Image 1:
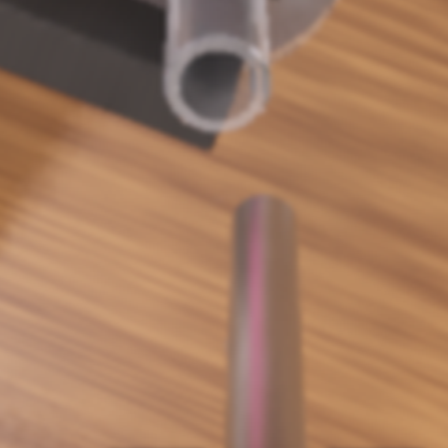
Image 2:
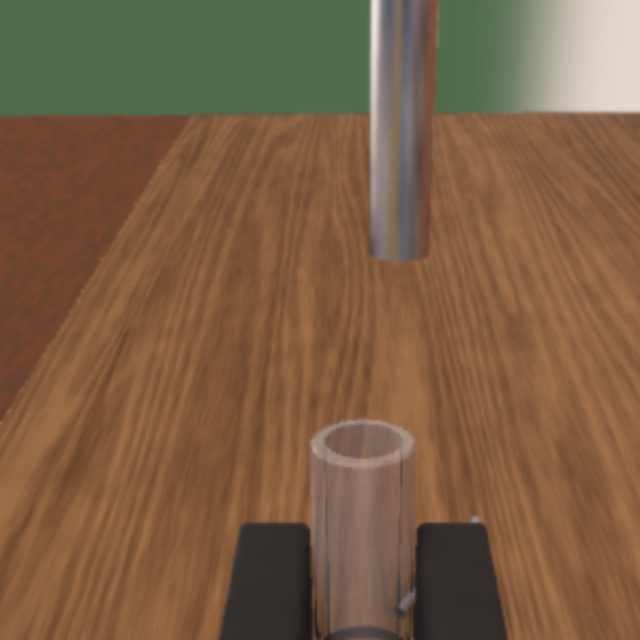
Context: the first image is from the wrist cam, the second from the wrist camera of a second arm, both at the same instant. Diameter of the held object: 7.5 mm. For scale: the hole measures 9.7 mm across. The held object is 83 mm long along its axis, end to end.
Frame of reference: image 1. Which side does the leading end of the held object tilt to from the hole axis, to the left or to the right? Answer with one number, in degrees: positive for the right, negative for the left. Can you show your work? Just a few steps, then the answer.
Leading end at [263, 223]
30 mm back along its center line: [265, 384]
If it were straight, that would be at [273, 384]
The difference has a component of 8.1 px to the left
At about 10.64 px/mm, that's 8.1 / 10.64 = 0.8 mm
Its back end leans asin(0.8 / 30) = 2° that way, so its leading end points to the right
Final answer: 2
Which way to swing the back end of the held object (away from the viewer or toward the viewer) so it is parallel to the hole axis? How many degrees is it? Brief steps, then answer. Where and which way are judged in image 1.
If it were straight, the held object would be seen about 30° from end-on
It's seen about 30° from end-on
Its back end leans 30 - 30 = 0°
Final answer: 0 deg
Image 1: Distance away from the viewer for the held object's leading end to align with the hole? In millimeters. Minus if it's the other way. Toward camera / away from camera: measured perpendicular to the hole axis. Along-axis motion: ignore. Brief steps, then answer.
Image 1: leading end at [263, 223], hole at [217, 85]
Image 2: leading end at [398, 252], hole at [363, 440]
Let g be the gap along the axis, d the offset away from image 1's camera, and s the offset to the right in image 1
s ≈ 4.8 mm
In image 1 it looks 15.3 mm out along the axis: 0.43 g + 0.9 d - 0.03 s = 15.3
In image 2 it looks 22.9 mm out along the axis: 0.9 g + 0.17 d + 0.41 s = 22.9
Solving: g = 22.0 mm, d = 6.6 mm
Final answer: -6.6
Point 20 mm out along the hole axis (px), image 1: [218, 163]
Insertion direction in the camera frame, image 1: [-0.01, -0.48, 0.88]
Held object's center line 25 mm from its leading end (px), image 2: [404, 35]
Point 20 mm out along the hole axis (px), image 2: [363, 284]
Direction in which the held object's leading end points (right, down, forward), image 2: [-0.01, 0.93, 0.37]
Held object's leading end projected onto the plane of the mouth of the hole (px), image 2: [396, 416]
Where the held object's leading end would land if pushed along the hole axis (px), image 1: [258, 133]
